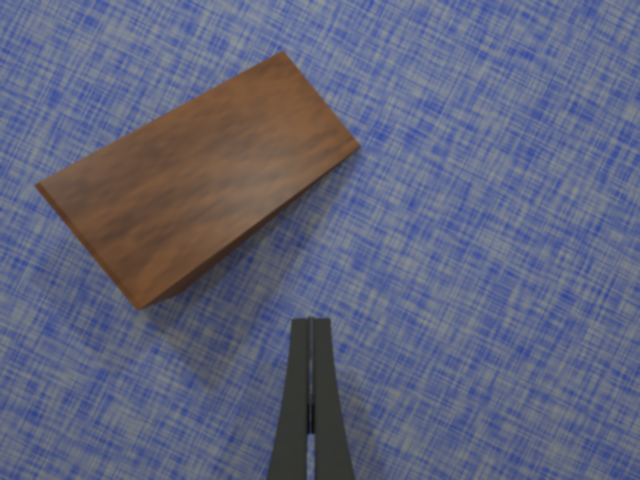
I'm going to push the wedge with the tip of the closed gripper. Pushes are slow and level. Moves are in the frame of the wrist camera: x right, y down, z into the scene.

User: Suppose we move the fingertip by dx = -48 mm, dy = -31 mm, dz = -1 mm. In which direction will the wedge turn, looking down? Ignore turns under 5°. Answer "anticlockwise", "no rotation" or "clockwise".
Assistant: clockwise

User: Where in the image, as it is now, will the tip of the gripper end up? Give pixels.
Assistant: (176, 246)

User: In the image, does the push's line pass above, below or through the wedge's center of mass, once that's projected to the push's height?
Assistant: Below it
